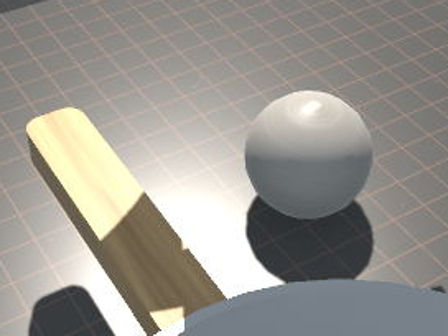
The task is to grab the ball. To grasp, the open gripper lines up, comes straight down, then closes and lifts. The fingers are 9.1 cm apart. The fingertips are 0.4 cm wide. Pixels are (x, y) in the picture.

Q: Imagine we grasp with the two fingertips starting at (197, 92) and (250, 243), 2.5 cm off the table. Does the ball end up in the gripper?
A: No.
